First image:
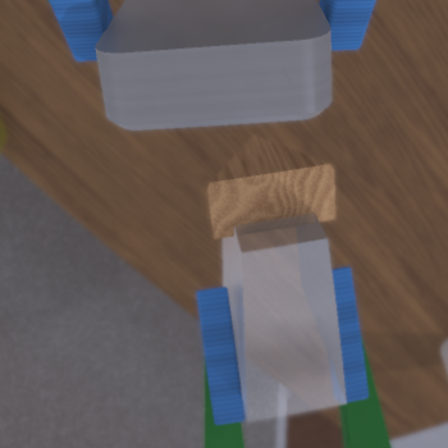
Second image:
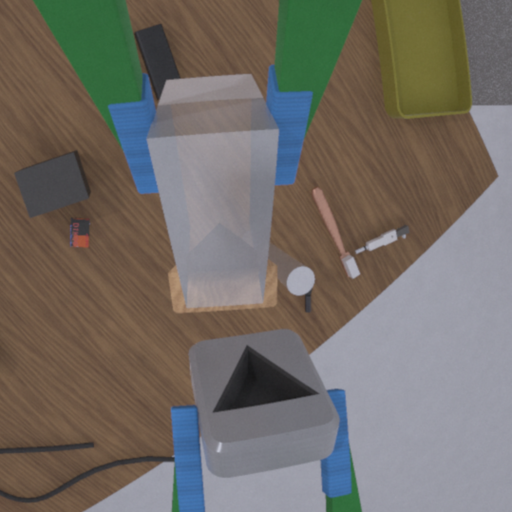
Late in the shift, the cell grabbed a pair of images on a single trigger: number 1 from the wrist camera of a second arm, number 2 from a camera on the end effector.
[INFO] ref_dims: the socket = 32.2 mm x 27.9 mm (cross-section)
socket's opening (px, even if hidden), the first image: (220, 79)
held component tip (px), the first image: (264, 159)
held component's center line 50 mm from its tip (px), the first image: (276, 312)
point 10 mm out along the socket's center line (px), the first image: (224, 121)
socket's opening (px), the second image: (259, 382)
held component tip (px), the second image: (224, 293)
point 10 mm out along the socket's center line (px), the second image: (260, 360)
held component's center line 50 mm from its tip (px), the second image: (214, 146)
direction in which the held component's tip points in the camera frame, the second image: [0.09, 0.88, 0.46]
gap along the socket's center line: 28.3 mm
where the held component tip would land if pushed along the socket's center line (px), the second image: (226, 358)
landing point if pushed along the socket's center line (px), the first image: (258, 54)
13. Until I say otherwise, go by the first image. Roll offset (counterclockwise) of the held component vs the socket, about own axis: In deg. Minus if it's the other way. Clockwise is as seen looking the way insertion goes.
-8
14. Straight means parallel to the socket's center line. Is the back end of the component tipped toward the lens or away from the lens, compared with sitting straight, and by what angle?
Toward the lens, 4°
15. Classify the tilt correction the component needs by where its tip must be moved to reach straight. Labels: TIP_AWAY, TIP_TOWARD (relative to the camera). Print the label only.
TIP_TOWARD
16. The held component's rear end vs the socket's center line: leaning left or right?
right
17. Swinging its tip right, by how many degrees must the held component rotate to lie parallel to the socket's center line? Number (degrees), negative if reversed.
2
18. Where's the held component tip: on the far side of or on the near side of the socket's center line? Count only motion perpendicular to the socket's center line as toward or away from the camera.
far side
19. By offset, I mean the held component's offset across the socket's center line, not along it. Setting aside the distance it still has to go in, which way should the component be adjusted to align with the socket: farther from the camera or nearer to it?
Nearer
